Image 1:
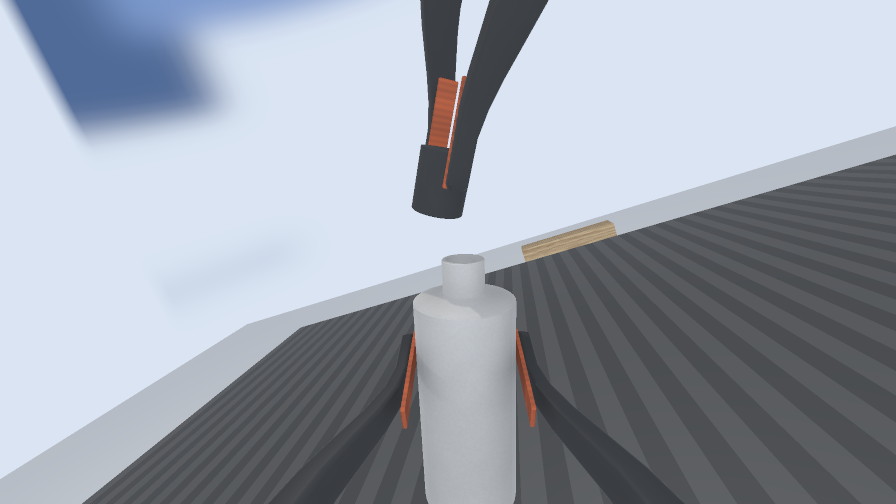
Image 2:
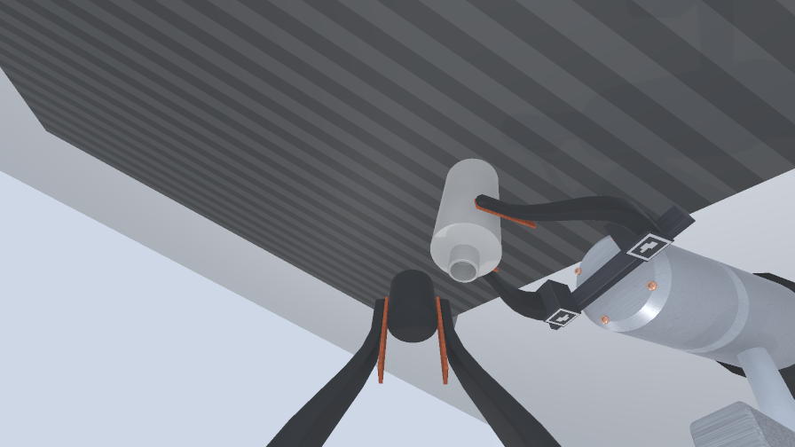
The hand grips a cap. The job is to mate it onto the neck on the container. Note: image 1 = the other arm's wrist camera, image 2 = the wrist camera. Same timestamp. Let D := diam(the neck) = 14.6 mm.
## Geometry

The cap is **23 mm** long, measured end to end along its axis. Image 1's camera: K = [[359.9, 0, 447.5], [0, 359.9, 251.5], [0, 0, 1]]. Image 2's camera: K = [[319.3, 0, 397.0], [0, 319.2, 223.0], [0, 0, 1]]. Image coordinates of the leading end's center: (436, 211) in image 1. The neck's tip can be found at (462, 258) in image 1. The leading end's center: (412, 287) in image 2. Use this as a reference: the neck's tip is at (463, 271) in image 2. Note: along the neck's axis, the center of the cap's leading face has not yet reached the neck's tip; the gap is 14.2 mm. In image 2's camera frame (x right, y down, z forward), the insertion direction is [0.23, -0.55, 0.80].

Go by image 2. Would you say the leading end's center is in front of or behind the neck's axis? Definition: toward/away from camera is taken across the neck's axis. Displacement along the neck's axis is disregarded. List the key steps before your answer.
Image 2: leading end at (412, 287), neck at (463, 271)
Image 1: leading end at (436, 211), neck at (462, 258)
Let g be the gap along the axis, d the offset away from image 2's camera, and s the offset to the right in image 2
s ≈ -21.5 mm
In image 2 it looks 9.9 mm out along the axis: 0.67 g + 0.74 d + 0.08 s = 9.9
In image 1 it looks 18.5 mm out along the axis: 0.97 g - 0.08 d - 0.23 s = 18.5
Solving: g = 14.2 mm, d = 2.8 mm
Answer: behind

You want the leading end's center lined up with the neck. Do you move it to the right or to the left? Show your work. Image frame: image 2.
Leading end at (412, 287), neck at (463, 271)
Gap along the axis ≈ 14.2 mm
Pushed straight on, it lands at (417, 266)
Its miss has a component of 45.6 px to the left
Scale that way ≈ 2.12 px/mm
Offset = 45.6 / 2.12 = 21.5 mm
Answer: right

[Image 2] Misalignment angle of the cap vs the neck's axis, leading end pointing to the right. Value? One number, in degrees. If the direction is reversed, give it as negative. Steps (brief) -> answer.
Leading end at (412, 287)
20 mm back along its center line: (412, 318)
If it were straight, that would be at (402, 323)
The difference has a component of 9.2 px to the right
At about 2.53 px/mm, that's 9.2 / 2.53 = 3.6 mm
Its back end leans asin(3.6 / 20) = 10° that way, so its leading end points to the left
Answer: -10

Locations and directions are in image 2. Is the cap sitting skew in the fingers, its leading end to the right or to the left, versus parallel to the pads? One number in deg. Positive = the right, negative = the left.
0

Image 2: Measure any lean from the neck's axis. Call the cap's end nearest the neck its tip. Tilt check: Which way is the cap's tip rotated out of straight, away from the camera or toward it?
The tip is rotated 10° away from the camera.

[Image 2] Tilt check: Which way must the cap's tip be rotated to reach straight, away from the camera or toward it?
The tip must be rotated 10° toward the camera.
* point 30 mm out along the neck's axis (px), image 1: (459, 167)
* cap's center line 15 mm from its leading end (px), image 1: (443, 172)
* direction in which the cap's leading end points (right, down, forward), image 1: [-0.18, 0.92, 0.34]
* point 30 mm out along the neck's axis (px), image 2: (458, 322)
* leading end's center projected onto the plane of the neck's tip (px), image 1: (438, 247)

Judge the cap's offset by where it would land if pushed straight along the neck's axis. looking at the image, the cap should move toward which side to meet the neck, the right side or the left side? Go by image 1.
the right side

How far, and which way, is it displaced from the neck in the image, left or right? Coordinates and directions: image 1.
8.7 mm left
